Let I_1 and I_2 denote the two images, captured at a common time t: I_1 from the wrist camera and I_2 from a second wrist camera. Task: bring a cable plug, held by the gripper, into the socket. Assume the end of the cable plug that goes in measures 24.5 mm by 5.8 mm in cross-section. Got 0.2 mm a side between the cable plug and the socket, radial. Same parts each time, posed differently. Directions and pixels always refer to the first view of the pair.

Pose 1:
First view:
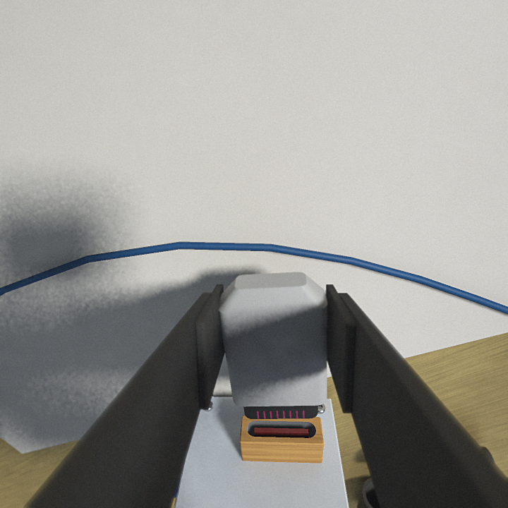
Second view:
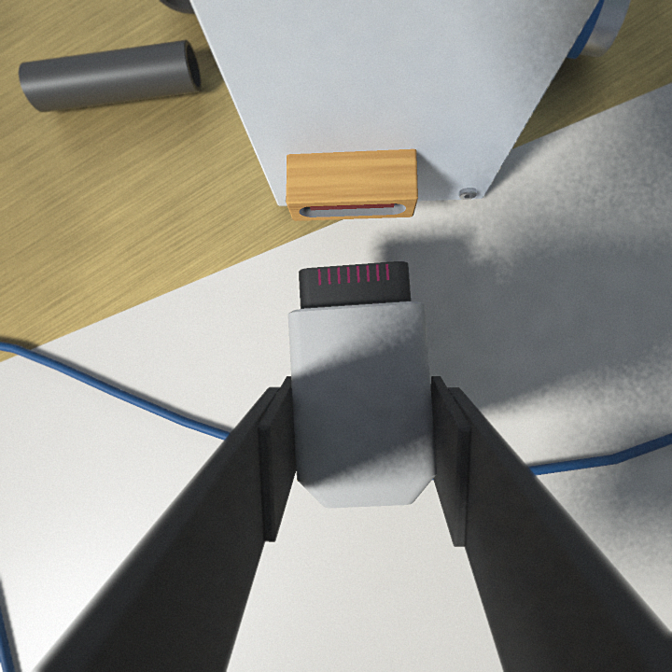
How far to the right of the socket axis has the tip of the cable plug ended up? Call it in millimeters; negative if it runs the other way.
-0.1

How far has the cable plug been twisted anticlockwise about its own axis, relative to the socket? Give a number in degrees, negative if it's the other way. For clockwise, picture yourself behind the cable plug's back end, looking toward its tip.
0

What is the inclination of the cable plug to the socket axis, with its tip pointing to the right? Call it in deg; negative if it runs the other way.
3
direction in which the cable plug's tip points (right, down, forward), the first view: [0.09, 0.89, 0.45]

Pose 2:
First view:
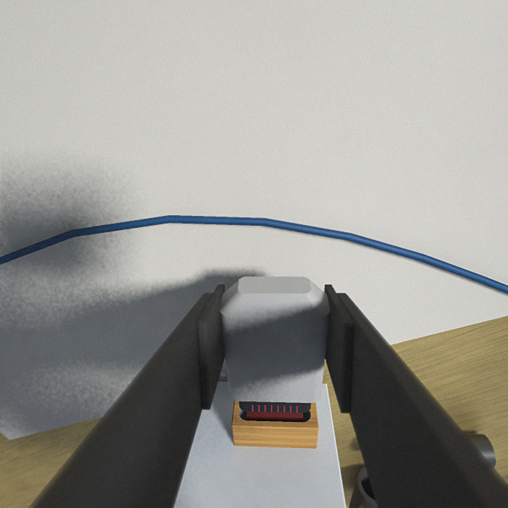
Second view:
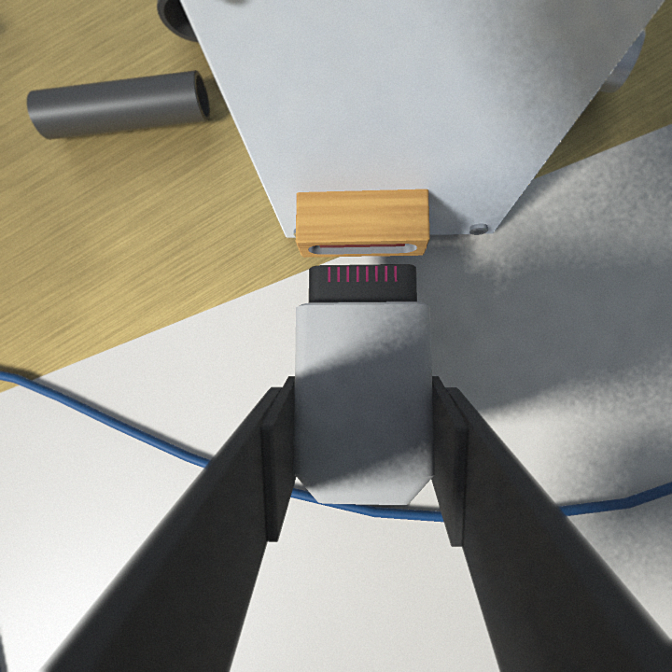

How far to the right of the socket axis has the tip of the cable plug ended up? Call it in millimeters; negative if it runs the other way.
0.0

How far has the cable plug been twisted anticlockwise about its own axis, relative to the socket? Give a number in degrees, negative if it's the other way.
0

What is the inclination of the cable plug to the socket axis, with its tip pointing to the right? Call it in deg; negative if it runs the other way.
0
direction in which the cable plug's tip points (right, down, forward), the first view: [0.04, 0.85, 0.53]

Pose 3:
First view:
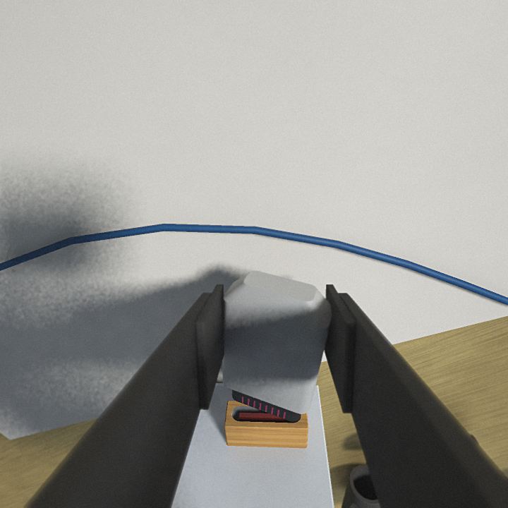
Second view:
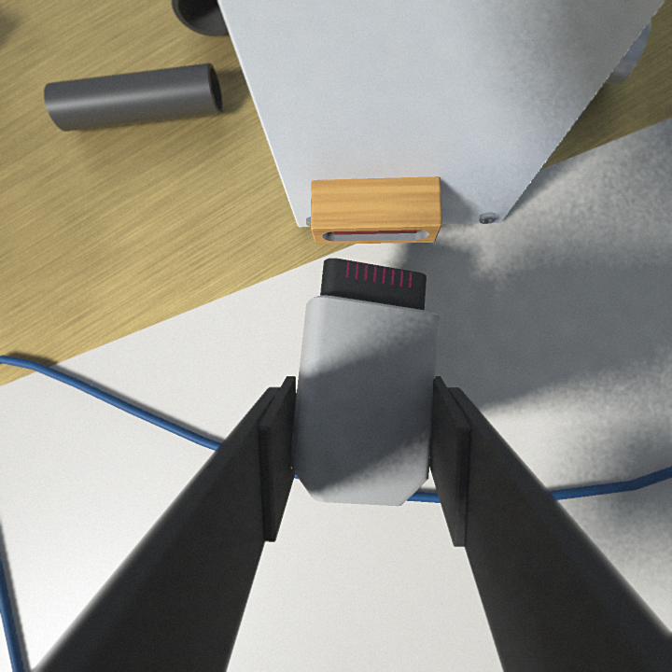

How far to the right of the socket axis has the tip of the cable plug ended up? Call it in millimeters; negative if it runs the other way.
-0.2

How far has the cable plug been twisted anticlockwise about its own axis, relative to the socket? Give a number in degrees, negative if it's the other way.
-18

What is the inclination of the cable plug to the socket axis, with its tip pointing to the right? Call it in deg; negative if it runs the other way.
-5
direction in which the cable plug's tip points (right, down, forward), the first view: [-0.05, 0.84, 0.53]

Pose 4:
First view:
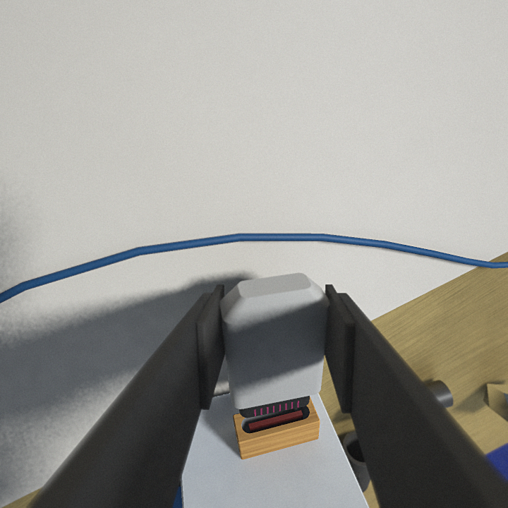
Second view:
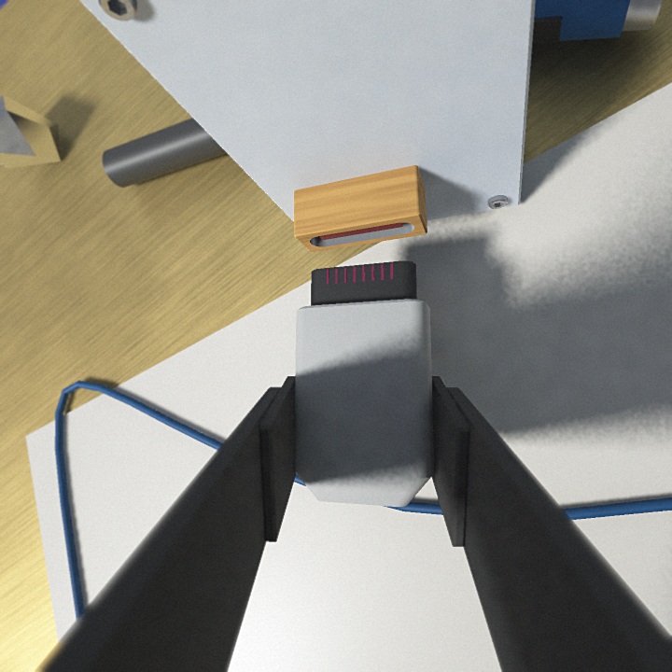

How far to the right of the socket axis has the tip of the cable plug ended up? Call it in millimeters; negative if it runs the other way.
-0.2

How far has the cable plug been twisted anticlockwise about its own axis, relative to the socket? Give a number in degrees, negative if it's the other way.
-2

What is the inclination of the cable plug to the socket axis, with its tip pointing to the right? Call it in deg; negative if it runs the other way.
-1
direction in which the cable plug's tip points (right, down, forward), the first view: [0.04, 0.85, 0.53]
